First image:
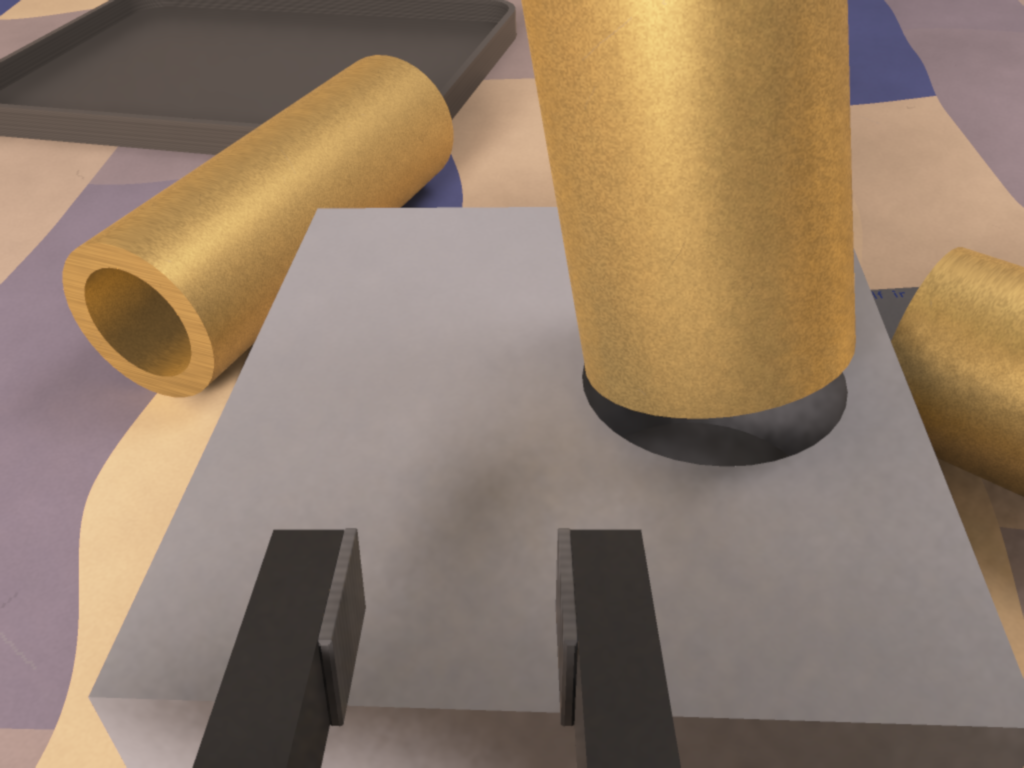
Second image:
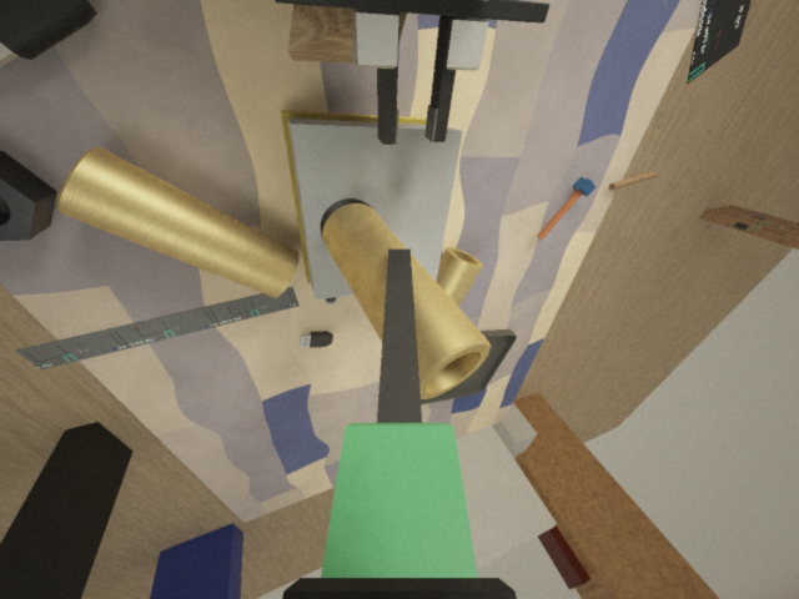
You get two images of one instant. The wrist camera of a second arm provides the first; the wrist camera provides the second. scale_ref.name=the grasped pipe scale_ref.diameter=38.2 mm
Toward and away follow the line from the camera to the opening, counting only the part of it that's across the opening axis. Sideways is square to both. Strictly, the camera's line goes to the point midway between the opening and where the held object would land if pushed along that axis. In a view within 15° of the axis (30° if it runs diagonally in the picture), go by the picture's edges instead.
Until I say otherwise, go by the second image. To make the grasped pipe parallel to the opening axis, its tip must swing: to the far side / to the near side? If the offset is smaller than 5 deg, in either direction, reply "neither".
Far side

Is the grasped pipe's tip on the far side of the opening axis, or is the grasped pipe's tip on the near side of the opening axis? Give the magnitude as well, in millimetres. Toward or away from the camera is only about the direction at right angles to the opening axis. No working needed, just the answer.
0 mm

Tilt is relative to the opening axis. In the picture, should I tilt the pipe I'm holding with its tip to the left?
No

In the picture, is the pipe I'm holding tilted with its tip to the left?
Yes

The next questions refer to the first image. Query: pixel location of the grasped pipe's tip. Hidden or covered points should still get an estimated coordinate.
(716, 348)

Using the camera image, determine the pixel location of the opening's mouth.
(712, 377)

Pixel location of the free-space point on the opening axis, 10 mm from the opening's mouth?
(718, 321)

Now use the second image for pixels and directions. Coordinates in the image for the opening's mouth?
(350, 228)

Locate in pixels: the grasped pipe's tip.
(352, 231)

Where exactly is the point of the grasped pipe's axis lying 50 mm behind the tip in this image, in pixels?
(387, 281)

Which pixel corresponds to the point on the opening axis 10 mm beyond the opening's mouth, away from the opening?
(354, 234)

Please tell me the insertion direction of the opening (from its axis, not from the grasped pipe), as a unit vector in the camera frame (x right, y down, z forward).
[-0.36, -0.58, 0.73]

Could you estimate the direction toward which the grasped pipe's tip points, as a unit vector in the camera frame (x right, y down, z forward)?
[-0.48, -0.67, 0.57]

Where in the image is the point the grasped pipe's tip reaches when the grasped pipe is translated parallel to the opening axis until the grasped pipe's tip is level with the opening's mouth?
(350, 228)

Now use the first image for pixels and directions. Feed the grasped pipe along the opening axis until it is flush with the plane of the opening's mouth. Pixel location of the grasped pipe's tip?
(713, 377)

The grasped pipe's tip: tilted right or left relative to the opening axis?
Right

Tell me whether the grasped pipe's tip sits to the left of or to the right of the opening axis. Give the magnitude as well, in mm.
0 mm
